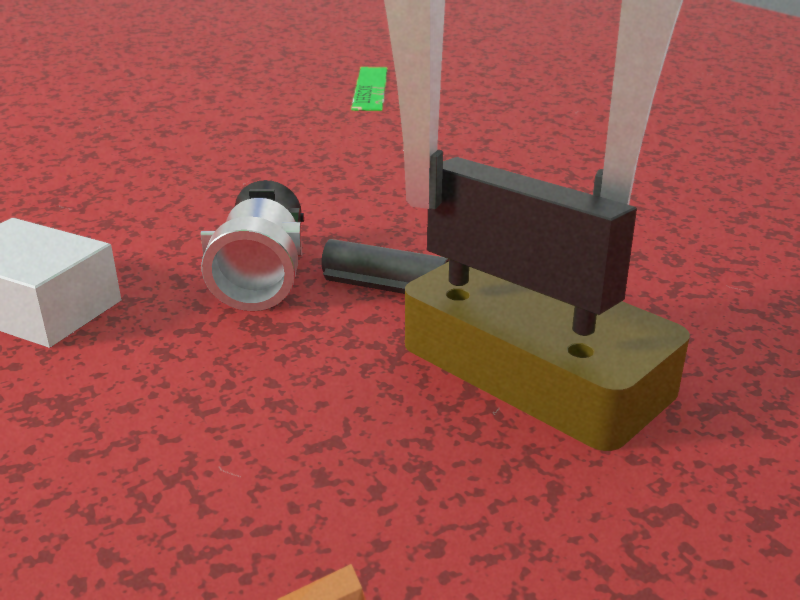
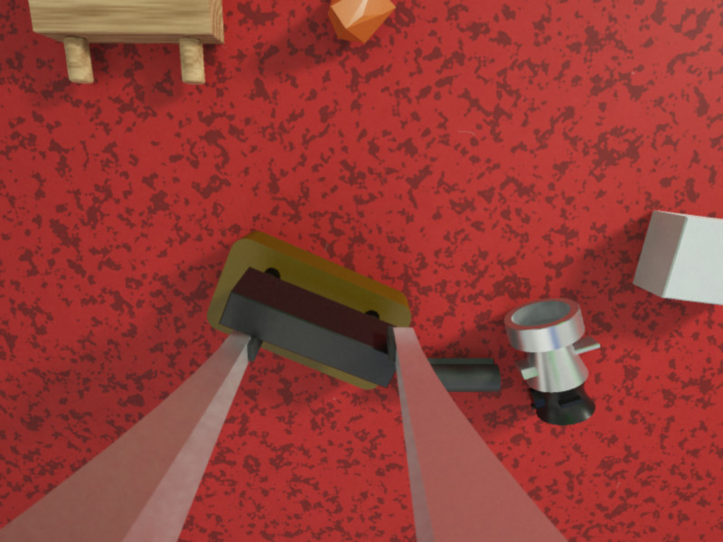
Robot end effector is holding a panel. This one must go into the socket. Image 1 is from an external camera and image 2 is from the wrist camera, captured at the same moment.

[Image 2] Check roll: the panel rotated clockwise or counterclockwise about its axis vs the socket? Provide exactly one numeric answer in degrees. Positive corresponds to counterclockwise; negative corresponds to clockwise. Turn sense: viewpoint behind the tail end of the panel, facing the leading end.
0
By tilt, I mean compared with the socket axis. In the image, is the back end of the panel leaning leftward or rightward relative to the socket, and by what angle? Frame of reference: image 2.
Rightward, 2°
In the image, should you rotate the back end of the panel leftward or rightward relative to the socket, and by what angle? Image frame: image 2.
Leftward, 2°
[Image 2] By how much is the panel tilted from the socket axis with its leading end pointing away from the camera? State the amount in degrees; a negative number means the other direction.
-4
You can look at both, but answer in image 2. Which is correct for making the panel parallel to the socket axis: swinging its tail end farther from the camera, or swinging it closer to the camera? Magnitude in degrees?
Closer, 4°
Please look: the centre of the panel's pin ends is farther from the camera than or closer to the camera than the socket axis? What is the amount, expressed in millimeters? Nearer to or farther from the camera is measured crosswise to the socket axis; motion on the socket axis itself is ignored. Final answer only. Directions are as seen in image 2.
Closer, 0.1 mm
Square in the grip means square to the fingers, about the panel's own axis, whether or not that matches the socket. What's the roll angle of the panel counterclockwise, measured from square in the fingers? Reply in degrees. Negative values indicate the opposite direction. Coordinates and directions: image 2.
-23
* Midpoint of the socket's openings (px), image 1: [516, 320]
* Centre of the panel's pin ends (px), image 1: [517, 305]
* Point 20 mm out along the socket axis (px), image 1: [521, 256]
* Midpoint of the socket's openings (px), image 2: [321, 297]
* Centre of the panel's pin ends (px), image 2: [320, 301]
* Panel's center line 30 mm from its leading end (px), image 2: [313, 335]
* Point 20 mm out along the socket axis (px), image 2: [316, 314]
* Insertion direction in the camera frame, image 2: [0.01, -0.26, 0.97]
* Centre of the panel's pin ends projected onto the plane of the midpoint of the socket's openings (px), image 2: [321, 297]
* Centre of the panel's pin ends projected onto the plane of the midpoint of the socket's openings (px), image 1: [516, 321]
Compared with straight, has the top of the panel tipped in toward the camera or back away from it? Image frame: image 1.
It has tipped 4 degrees back away from the camera.
